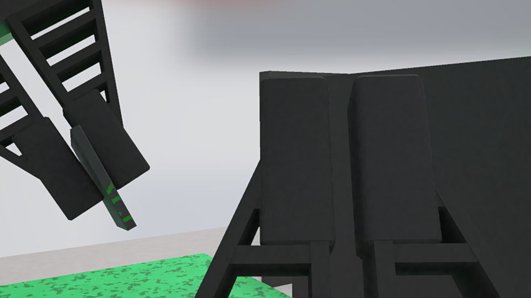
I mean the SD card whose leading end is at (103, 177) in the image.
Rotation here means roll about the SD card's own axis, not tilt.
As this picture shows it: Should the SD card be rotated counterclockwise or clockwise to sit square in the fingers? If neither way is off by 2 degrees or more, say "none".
Counterclockwise
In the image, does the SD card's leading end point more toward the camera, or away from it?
Toward
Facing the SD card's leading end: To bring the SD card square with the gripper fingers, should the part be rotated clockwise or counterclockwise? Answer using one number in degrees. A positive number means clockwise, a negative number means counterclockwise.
-4.8
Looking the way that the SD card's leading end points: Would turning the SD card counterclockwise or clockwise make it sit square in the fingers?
Clockwise
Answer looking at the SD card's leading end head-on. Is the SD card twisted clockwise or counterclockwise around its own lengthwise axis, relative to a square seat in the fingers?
Clockwise
